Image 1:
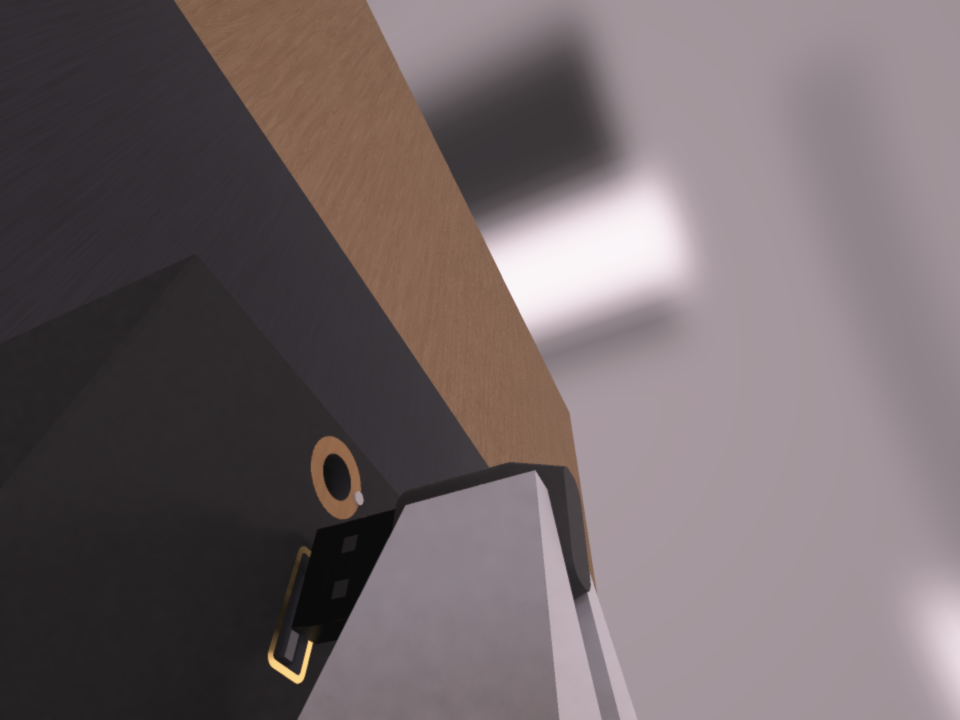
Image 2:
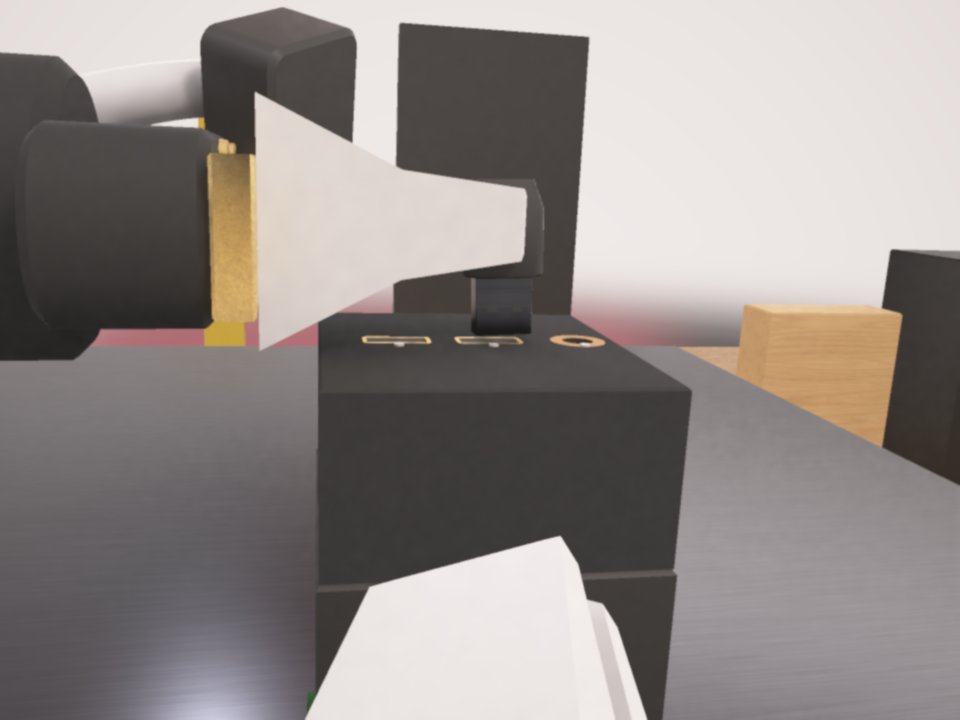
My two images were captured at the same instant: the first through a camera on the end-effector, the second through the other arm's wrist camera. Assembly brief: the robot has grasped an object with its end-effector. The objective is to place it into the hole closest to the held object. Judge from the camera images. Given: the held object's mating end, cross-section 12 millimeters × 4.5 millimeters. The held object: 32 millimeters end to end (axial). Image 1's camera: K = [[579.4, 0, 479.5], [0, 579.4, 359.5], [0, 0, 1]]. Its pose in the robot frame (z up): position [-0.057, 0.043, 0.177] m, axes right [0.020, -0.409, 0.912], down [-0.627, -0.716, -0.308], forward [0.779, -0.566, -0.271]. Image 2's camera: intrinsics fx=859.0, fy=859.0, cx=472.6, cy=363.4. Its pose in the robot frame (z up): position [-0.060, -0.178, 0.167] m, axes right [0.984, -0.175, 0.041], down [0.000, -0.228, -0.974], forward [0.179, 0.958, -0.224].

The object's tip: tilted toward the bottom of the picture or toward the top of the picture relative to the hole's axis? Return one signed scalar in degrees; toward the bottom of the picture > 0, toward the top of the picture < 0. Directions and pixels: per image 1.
-0.8
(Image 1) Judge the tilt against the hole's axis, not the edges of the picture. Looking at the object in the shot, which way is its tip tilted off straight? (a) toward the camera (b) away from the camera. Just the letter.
b
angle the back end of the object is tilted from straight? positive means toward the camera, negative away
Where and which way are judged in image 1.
+2.1°
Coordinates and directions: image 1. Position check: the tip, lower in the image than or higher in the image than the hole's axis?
Higher
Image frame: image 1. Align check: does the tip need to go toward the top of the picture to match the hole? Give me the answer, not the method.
No
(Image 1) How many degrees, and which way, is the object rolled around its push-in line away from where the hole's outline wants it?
3.1° counterclockwise.
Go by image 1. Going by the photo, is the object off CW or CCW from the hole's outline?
It's off 3.1° CCW.
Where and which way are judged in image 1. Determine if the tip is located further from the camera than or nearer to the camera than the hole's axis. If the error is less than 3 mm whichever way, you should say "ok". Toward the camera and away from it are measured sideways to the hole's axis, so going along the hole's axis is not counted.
ok
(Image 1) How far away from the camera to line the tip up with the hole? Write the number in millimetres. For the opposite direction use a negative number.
-1
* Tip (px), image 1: x=315, y=584
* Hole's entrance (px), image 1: x=301, y=610
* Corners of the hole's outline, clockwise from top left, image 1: x=302, y=551, x=325, y=571, x=299, y=677, x=271, y=657
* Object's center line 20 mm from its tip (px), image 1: x=470, y=549
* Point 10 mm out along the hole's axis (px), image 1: x=377, y=593
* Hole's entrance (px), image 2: x=488, y=340
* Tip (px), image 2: x=501, y=333
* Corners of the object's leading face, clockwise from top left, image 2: x=470, y=332, x=525, y=330, x=531, y=334, x=475, y=336
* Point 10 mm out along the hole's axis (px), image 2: x=490, y=293
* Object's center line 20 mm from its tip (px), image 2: x=502, y=237
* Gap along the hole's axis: 1 mm
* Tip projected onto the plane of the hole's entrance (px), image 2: x=500, y=340
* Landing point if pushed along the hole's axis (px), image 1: x=304, y=586
